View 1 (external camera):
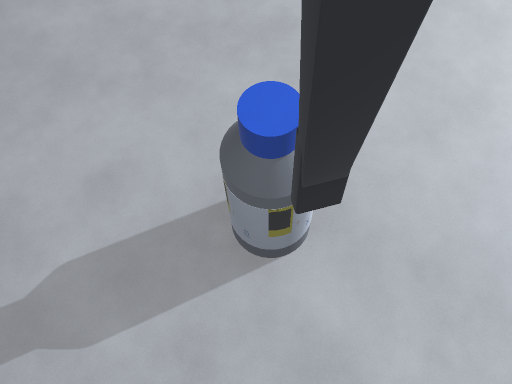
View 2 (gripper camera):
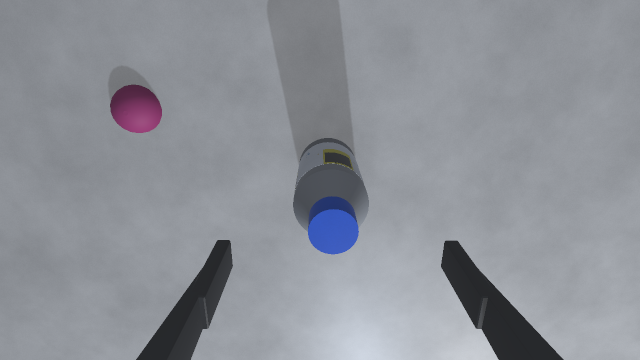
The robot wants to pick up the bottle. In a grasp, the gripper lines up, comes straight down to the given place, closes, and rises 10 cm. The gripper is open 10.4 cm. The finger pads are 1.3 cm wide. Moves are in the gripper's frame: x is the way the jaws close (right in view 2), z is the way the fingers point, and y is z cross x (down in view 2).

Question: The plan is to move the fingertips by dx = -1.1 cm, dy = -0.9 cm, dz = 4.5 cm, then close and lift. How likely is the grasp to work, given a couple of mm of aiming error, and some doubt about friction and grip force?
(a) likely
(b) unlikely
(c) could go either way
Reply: c

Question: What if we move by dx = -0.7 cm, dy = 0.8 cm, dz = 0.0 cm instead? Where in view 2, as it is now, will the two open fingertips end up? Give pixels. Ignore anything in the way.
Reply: (218, 267) and (425, 267)

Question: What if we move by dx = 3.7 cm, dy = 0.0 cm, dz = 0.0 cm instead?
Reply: (307, 253) and (517, 253)

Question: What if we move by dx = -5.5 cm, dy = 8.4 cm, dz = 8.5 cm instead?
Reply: (195, 286) and (325, 286)

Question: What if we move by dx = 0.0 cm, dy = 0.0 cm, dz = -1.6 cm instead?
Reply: (223, 273) and (454, 273)

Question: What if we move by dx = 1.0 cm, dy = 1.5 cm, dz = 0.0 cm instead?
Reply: (254, 279) and (458, 279)

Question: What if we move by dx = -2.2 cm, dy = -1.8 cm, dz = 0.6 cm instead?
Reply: (187, 214) and (398, 215)

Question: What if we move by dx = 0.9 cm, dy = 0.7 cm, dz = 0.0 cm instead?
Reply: (251, 264) and (459, 265)
